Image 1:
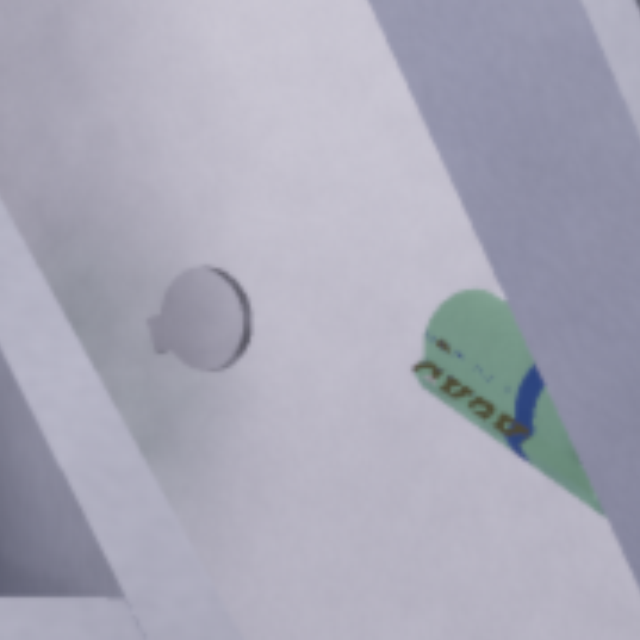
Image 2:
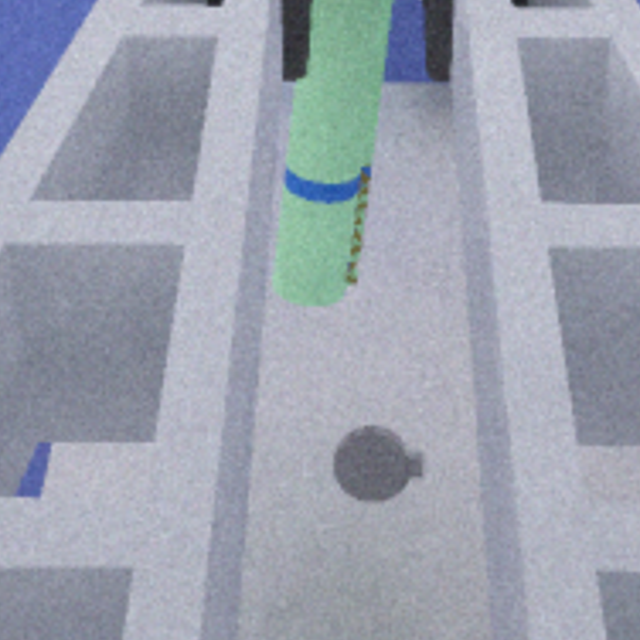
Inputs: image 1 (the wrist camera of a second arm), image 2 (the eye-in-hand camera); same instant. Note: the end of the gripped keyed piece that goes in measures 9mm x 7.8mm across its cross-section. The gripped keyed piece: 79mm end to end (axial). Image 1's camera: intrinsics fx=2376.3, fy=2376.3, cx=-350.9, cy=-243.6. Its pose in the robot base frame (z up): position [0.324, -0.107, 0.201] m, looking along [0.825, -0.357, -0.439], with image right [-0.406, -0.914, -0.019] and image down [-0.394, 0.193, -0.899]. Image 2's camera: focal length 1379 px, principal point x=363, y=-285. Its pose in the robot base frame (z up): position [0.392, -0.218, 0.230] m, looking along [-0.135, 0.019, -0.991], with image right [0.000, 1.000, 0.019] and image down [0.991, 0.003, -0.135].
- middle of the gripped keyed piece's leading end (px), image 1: x=467, y=336
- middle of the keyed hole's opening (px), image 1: x=207, y=318
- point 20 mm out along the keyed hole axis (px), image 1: x=339, y=316
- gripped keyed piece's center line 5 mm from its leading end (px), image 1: x=507, y=363
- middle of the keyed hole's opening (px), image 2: x=372, y=463
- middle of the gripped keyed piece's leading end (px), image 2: x=309, y=286
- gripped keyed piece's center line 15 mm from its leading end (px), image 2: x=325, y=150
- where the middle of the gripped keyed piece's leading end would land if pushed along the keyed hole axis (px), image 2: x=307, y=431
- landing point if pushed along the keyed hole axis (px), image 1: x=290, y=337
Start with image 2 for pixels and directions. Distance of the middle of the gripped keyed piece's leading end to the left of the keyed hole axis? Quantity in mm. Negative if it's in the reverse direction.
7.4
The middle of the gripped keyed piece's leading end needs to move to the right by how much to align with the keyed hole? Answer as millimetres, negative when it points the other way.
7.4
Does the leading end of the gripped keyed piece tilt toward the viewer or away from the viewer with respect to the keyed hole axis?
toward
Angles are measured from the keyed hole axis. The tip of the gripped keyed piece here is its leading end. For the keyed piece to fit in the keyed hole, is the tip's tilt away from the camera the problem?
No
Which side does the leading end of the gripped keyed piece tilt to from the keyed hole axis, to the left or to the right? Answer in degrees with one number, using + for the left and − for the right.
5
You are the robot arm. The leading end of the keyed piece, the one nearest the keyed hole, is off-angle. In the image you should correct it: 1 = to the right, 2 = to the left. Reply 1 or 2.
1
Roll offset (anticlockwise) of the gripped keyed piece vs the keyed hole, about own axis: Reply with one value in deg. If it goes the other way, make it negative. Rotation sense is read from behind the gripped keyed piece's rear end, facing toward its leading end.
25
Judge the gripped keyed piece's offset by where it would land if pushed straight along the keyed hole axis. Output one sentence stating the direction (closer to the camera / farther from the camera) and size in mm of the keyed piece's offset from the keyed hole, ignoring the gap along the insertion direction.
The keyed piece is 3.5 mm farther from the camera.
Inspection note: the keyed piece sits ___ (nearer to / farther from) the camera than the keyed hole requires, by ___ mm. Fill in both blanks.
Farther from, 3.5 mm
